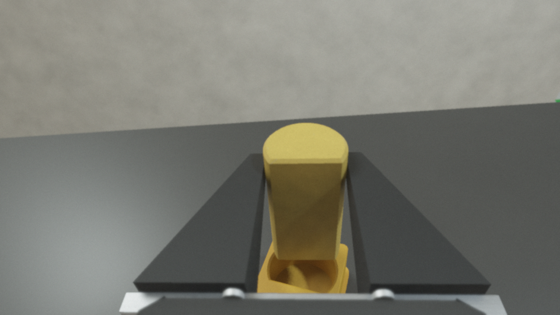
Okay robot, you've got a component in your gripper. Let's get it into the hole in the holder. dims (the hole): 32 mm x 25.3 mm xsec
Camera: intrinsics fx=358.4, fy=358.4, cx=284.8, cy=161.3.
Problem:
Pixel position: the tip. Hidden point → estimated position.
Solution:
(306, 245)
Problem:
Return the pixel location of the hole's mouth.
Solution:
(302, 268)
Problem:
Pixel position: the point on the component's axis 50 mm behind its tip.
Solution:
(305, 164)
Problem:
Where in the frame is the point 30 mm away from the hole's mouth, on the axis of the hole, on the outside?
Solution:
(301, 229)
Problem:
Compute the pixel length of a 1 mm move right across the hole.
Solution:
2.1
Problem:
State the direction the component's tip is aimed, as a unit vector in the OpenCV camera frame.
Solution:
[0.04, 0.76, 0.64]
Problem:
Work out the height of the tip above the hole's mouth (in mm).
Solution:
10.6 mm
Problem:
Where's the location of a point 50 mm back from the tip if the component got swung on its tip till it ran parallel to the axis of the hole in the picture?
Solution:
(305, 166)
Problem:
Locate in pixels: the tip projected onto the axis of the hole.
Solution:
(302, 255)
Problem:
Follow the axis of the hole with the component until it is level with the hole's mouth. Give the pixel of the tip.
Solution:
(306, 257)
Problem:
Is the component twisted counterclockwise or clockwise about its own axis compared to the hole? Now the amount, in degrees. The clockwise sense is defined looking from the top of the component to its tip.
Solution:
counterclockwise, 15°
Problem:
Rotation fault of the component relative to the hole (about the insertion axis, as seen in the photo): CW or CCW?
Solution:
CCW
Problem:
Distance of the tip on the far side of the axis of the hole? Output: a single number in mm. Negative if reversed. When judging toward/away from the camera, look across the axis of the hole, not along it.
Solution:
5.7
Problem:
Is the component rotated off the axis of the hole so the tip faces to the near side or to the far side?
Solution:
near side
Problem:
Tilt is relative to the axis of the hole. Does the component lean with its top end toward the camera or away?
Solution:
away
